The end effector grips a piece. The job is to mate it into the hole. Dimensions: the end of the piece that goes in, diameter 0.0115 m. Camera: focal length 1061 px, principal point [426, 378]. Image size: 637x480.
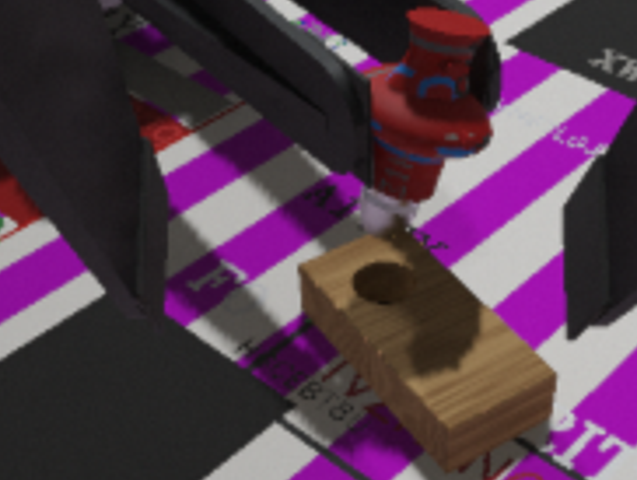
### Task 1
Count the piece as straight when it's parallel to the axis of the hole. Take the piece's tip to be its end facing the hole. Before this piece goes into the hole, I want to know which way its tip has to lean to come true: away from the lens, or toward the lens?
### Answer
Away from the lens
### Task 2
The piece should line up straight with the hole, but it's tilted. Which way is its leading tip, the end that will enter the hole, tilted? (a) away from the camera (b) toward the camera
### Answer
b
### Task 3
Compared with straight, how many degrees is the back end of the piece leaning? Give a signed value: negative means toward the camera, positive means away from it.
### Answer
+9°
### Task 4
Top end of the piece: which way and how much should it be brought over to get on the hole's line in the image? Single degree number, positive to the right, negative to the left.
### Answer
-18°
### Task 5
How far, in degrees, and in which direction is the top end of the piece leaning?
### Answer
18° to the right
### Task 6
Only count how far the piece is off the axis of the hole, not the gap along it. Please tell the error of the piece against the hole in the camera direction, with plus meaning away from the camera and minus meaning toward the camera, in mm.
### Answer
+2.6 mm
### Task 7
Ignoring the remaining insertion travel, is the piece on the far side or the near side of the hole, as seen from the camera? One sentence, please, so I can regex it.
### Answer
It is on the far side.
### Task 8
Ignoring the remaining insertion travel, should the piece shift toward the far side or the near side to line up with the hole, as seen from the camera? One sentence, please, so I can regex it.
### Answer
It should shift toward the near side.
